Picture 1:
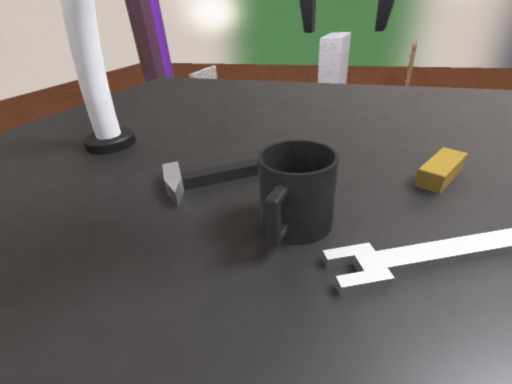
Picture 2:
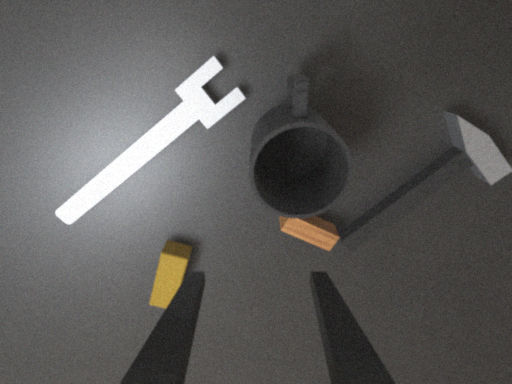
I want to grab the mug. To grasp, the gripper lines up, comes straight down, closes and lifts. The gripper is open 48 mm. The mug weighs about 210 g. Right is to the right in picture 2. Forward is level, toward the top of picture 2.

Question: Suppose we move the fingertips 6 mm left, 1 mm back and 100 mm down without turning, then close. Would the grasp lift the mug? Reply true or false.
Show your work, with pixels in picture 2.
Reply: Open fingertips: [218, 186] and [281, 186]
Their height above the table: 93 mm
Way in: clear.
Between the pads: nothing. They close 9 mm short of it.
Answer: false

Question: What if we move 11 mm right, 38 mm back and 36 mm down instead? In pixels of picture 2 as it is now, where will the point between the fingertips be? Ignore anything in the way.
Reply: [274, 284]

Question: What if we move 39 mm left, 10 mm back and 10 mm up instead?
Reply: [168, 309]

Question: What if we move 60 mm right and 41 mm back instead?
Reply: [374, 338]

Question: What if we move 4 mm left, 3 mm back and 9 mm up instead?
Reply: [247, 296]

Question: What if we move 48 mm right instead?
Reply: [362, 276]

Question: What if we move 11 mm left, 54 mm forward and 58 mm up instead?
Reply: [203, 266]
